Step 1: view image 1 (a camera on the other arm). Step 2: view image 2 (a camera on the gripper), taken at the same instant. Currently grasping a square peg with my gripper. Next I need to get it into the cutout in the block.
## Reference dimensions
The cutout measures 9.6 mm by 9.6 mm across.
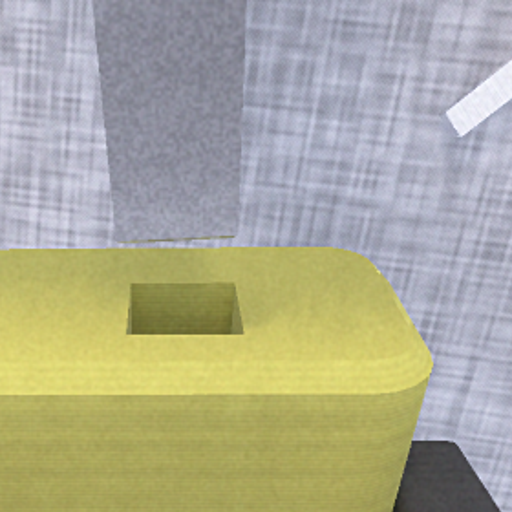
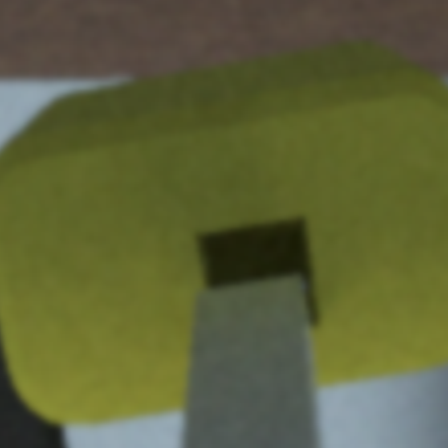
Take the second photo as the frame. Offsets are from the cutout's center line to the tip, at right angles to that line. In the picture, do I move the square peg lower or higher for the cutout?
Move it higher in the picture.

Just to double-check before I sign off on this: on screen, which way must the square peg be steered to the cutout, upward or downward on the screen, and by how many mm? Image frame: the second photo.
Upward, 2 mm

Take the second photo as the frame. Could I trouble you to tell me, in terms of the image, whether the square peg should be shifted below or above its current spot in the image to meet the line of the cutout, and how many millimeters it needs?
Above, 2 mm

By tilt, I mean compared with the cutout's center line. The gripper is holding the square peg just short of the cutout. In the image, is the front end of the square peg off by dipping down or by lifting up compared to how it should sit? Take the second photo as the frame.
up
